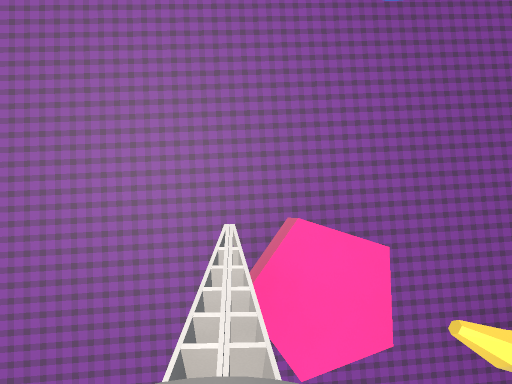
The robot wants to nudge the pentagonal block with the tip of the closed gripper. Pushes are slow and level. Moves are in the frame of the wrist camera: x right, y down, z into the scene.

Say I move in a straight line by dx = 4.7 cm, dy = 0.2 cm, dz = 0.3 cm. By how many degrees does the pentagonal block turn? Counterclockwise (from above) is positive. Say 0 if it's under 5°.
-27

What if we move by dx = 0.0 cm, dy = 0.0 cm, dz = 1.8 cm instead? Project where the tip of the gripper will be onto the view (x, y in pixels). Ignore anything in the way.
(232, 226)
